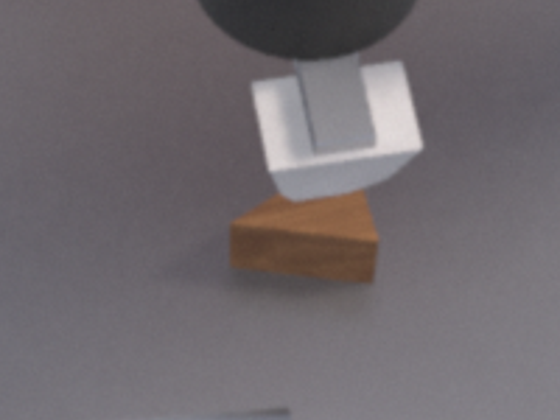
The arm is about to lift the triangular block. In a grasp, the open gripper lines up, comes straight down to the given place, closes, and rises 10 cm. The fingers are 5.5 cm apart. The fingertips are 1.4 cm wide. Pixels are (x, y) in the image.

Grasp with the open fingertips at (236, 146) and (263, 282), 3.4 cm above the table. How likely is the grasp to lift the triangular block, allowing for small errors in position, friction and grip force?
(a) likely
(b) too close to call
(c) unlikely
b
